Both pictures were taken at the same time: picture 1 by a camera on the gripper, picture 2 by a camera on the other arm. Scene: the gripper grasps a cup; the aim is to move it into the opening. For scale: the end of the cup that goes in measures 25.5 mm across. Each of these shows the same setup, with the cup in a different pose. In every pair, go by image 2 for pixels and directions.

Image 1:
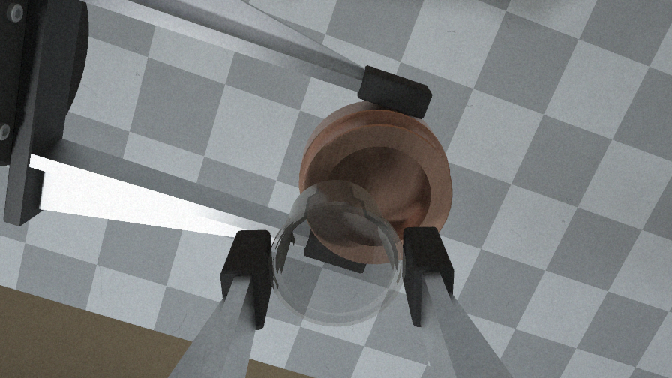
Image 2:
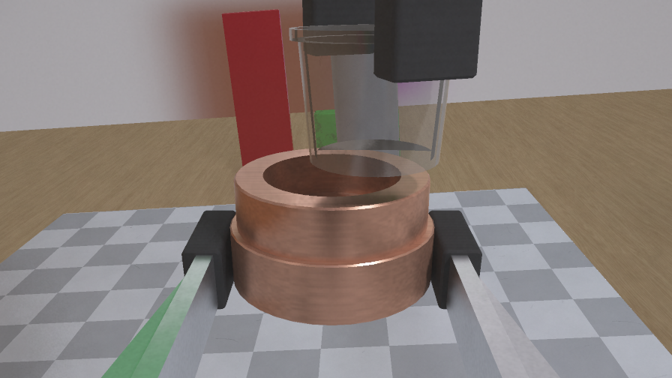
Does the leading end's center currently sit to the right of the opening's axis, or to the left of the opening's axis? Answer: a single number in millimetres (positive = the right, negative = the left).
9

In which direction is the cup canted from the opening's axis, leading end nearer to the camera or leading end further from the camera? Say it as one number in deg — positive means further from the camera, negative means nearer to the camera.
-1

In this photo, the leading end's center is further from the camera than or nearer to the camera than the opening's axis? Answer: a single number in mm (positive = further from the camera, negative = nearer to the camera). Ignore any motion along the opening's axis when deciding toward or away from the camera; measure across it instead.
-9

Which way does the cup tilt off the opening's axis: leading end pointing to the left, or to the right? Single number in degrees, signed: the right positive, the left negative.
1
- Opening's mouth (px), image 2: (332, 172)
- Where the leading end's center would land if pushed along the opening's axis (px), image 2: (373, 187)

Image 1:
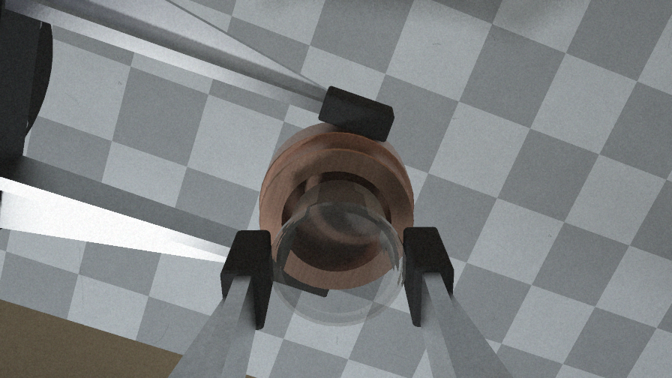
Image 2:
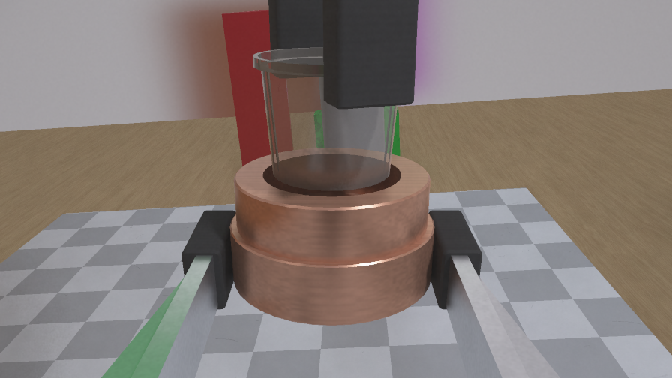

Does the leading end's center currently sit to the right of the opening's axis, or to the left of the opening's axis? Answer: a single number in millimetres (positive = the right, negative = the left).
0

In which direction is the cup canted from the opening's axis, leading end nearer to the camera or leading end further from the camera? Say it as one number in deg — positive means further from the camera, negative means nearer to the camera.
0

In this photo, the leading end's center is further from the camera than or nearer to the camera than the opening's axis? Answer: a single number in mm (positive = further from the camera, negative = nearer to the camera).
1

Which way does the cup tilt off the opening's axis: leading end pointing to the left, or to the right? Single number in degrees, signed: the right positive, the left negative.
0
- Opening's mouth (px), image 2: (332, 172)
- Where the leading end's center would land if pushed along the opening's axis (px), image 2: (331, 172)

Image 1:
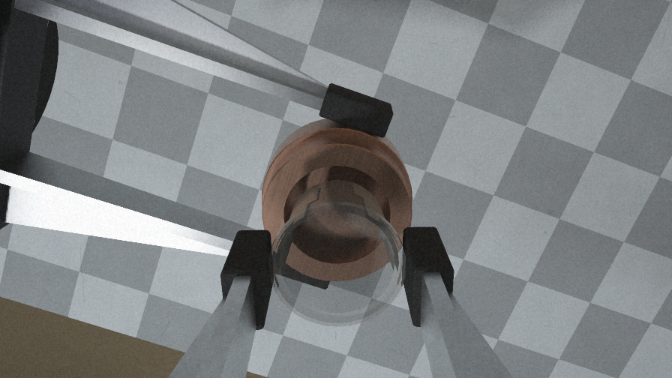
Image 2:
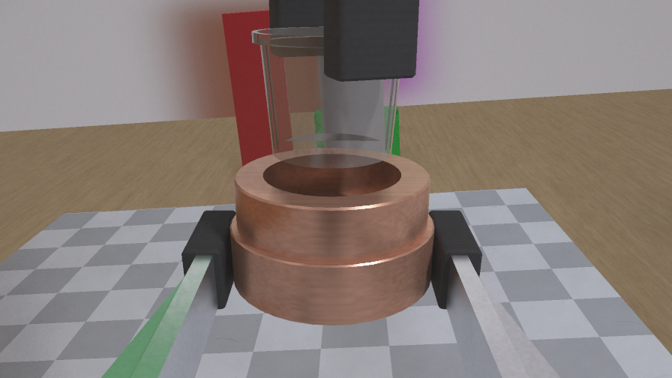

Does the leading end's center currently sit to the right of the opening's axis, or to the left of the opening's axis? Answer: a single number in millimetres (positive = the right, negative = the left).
0

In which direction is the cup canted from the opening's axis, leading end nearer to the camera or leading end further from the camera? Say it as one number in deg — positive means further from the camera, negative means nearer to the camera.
0

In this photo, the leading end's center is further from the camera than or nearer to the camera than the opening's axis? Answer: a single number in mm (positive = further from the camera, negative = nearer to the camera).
0

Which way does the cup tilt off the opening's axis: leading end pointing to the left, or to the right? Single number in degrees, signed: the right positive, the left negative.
0
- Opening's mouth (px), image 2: (332, 172)
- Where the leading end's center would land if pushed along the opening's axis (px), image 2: (332, 172)

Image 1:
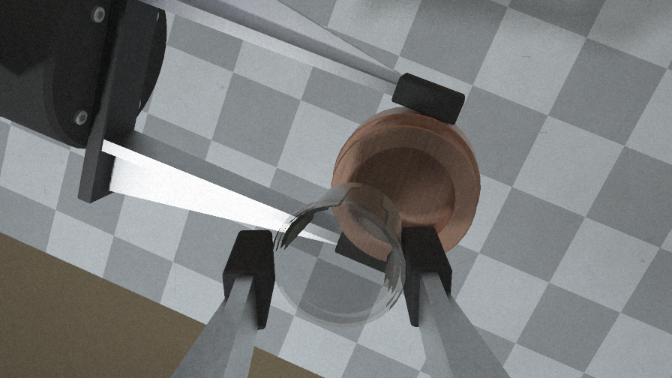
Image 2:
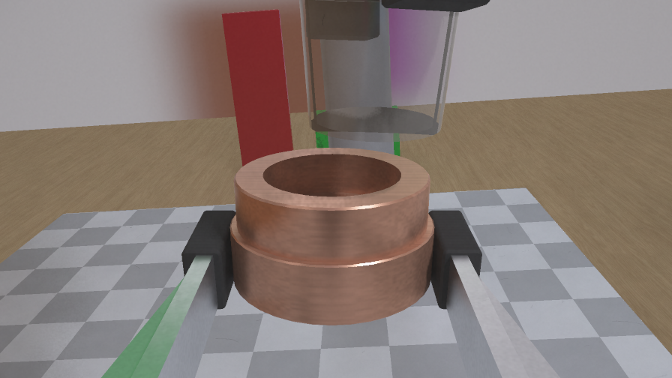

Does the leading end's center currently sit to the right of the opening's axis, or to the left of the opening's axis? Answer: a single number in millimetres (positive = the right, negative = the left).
9

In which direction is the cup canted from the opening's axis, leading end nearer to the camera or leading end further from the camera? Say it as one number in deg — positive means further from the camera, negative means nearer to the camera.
1

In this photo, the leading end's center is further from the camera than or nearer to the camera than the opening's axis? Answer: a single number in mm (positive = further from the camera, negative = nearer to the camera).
-9

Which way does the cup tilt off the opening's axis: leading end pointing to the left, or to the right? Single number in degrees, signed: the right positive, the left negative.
-1
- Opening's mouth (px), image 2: (332, 172)
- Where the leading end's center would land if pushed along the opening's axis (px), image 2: (373, 187)
